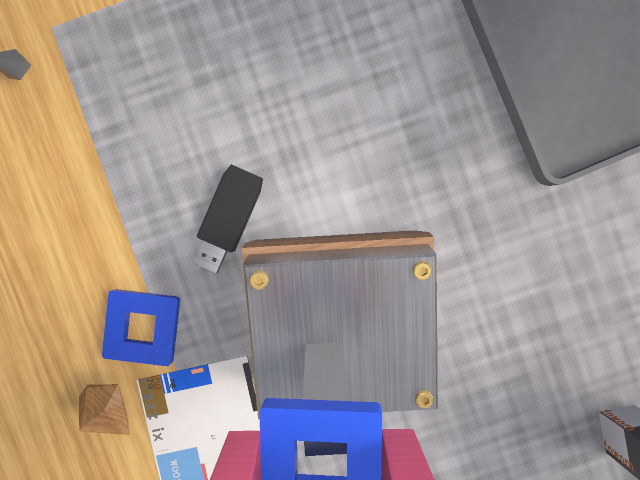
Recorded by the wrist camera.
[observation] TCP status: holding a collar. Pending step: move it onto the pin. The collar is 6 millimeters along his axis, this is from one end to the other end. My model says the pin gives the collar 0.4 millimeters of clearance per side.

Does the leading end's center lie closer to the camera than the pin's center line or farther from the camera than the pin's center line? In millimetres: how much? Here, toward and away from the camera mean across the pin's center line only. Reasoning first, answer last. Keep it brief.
Leading end at x=322, y=452, pin at x=326, y=434
Gap along the axis ≈ 5.3 mm
Pushed straight on, it lands at x=322, y=441
Its miss has a component of 6.1 px farther from the camera
Scale that way ≈ 3.08 px/mm
Offset = 6.1 / 3.08 = 2.0 mm
So: 2.0 mm farther
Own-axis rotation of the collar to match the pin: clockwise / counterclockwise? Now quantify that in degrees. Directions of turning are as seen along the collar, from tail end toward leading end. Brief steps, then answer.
Across its leading end, its midline runs from x=265, y=449 to x=380, y=455
Matched to the pin, that would run from x=265, y=452 to x=380, y=452
So it's rolled about 3° clockwise
So: 3° counterclockwise
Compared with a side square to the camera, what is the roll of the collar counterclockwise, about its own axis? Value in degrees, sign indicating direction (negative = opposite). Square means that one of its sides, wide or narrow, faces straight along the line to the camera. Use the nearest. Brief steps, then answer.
Across its leading end, its midline runs from x=265, y=449 to x=380, y=455
Square to the camera, that would run from x=265, y=442 to x=380, y=462
So it's rolled about 8° counterclockwise
So: 8
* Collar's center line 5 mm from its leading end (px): x=320, y=463
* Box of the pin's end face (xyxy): [301, 413, 350, 456]
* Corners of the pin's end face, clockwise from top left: x=301, y=415, x=348, y=413, x=350, y=453, x=304, y=456
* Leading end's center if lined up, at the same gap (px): x=326, y=446
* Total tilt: 6°
